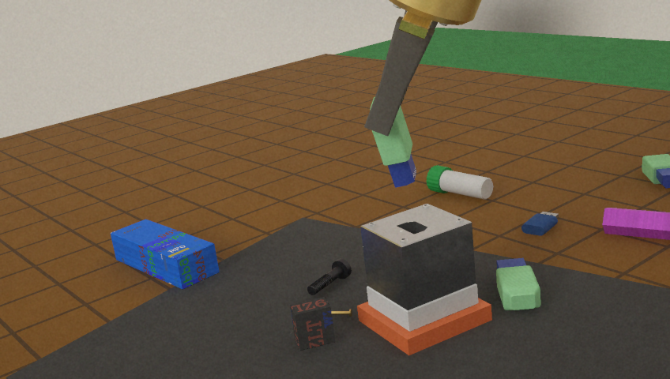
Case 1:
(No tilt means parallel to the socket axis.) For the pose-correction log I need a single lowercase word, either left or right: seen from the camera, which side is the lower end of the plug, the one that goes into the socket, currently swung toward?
right
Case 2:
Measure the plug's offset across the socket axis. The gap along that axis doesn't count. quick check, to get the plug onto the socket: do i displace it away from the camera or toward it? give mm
toward the camera, 3 mm
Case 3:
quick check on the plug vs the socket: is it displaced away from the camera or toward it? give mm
away from the camera, 3 mm
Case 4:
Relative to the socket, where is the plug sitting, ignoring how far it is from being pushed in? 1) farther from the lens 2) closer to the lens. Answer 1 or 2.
1
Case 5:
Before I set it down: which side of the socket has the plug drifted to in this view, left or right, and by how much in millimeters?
Left, 2 millimeters
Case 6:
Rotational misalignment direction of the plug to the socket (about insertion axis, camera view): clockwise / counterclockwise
clockwise
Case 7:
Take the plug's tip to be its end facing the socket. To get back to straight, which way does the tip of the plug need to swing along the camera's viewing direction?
Toward the camera
